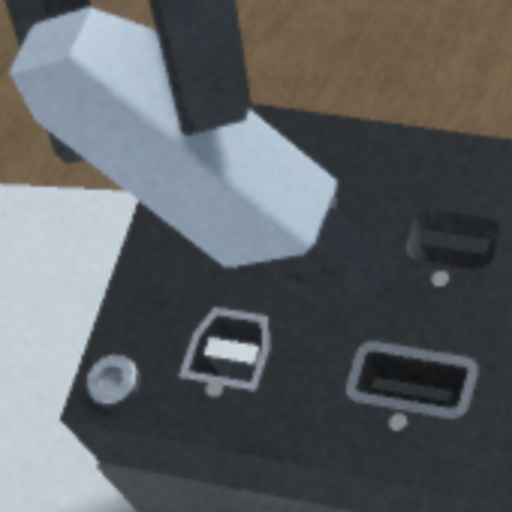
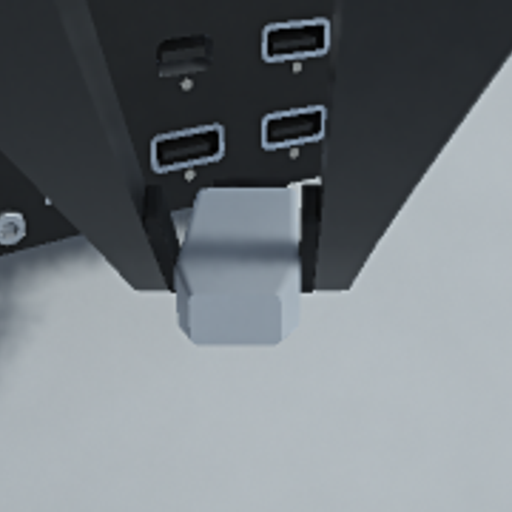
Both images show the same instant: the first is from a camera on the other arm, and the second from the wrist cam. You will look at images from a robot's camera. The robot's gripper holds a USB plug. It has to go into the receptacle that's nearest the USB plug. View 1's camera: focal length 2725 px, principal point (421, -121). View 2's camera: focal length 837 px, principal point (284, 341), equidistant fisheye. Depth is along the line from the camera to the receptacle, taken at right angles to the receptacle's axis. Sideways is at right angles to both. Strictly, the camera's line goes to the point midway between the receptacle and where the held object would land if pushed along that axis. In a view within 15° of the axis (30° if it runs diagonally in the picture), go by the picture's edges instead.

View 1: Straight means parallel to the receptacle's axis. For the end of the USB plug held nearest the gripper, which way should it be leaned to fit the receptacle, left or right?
right
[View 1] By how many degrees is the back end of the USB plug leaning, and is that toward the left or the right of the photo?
28°, toward the left.
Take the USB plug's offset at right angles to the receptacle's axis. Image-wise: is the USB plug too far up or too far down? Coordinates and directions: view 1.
Too far up
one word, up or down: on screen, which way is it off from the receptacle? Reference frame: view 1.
up
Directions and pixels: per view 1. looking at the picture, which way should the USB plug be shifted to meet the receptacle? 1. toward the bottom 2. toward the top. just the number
1
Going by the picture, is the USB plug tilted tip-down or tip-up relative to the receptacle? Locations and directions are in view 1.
tip-down
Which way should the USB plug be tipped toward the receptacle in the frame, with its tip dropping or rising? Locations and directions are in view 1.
rising
